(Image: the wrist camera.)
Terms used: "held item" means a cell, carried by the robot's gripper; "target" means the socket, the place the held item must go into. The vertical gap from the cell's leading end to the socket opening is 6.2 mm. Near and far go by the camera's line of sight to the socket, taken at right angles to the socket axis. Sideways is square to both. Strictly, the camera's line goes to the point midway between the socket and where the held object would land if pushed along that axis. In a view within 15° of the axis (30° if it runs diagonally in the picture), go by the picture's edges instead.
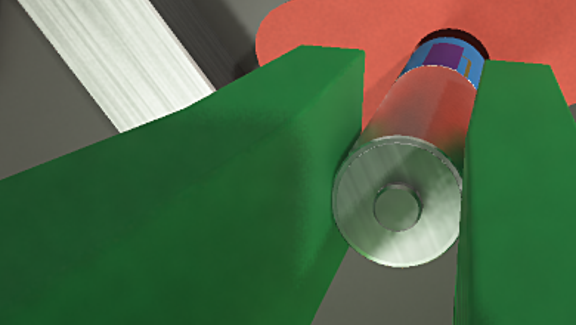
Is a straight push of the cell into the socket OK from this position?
Yes. It's lined up and straight, so slide it straight in.
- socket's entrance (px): [450, 68]
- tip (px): [447, 77]
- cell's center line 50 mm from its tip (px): [398, 204]
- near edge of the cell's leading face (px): [462, 40]
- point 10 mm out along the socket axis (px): [444, 83]
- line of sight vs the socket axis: 15.2°
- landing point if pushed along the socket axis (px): [450, 69]
